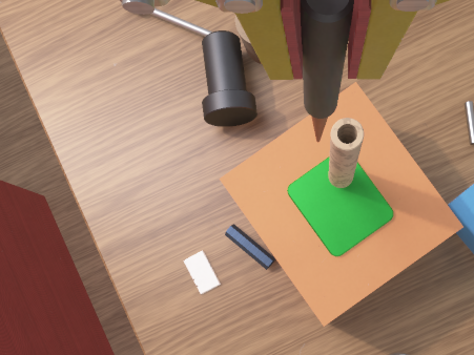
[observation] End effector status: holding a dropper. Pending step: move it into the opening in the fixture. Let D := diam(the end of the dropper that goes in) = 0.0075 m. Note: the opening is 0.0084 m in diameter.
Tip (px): [318, 140]
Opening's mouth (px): [347, 133]
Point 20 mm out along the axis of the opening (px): [349, 117]
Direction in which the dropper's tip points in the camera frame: [0.01, 0.00, 1.00]
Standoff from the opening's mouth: 2.6 mm
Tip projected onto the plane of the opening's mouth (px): [318, 142]
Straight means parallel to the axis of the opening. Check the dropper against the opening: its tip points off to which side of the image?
Left
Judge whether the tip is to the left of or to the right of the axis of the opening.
Left
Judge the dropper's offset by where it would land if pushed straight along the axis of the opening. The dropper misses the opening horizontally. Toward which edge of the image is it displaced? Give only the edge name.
left
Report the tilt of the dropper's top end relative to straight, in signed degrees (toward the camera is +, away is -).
+3°
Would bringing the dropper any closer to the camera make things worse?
Yes
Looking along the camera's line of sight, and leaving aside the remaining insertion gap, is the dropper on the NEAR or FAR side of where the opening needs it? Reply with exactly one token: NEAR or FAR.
NEAR
